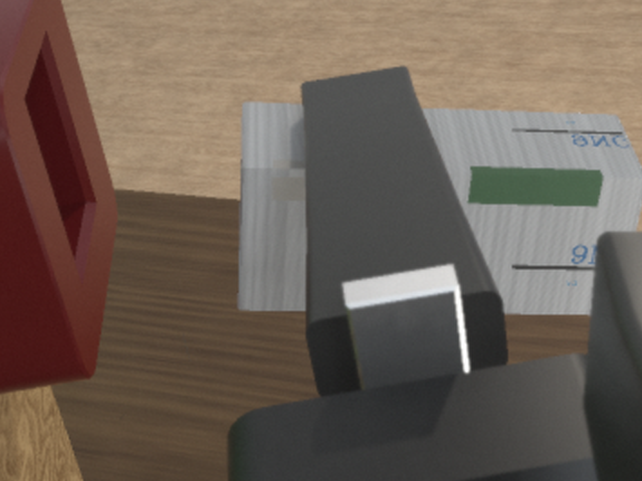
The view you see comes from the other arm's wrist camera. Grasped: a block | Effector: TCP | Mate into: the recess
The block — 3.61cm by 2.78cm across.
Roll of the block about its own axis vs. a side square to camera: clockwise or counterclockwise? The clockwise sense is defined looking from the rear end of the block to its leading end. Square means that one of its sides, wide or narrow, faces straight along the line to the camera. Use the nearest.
counterclockwise

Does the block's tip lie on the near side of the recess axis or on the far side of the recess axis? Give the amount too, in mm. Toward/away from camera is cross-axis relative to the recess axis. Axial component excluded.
7.0 mm to the near side

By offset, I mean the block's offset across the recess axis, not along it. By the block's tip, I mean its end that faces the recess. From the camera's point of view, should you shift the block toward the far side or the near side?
The far side

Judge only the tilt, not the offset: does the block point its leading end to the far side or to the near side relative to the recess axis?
near side

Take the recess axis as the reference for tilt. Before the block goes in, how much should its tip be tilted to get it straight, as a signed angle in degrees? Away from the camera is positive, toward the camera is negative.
+5°

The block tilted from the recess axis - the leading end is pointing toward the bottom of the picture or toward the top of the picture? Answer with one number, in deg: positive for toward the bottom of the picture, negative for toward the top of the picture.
-11

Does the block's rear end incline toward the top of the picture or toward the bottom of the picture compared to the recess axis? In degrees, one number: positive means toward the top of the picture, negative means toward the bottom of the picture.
-11

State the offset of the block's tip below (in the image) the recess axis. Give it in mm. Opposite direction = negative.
17.1

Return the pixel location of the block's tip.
[240, 205]

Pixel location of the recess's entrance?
[64, 156]

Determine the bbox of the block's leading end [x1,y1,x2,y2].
[237, 104, 242, 307]

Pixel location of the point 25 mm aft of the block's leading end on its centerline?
[354, 208]

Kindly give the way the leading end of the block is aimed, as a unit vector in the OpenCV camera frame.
[-0.99, -0.02, -0.13]

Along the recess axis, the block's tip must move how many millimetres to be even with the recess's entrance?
36.9 mm

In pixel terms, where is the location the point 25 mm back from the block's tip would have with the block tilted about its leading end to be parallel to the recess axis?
[353, 186]

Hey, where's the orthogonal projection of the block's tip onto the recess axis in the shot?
[229, 128]

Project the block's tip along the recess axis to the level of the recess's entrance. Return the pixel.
[71, 233]
